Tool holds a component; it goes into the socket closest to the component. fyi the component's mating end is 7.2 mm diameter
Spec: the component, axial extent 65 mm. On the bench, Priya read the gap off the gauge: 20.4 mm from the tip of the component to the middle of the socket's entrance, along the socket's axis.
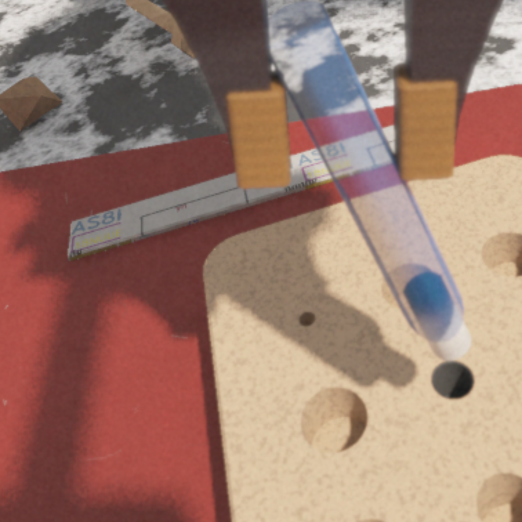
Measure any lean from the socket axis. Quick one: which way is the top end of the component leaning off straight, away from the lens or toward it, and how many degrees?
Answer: Away from the lens, 9°
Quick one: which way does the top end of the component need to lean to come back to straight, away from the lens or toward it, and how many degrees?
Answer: Toward the lens, 9°
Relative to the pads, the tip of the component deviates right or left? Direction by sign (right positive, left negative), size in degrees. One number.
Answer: 22
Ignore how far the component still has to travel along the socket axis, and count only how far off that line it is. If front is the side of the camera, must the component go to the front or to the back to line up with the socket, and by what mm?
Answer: To the back, 7.2 mm.
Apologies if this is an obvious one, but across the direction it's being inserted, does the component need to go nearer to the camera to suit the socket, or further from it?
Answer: further
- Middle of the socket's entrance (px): (452, 379)
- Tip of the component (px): (451, 344)
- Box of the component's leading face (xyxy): [432, 328, 471, 361]
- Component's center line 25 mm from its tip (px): (396, 233)
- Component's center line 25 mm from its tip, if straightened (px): (436, 242)
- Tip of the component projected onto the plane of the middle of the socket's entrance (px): (462, 414)
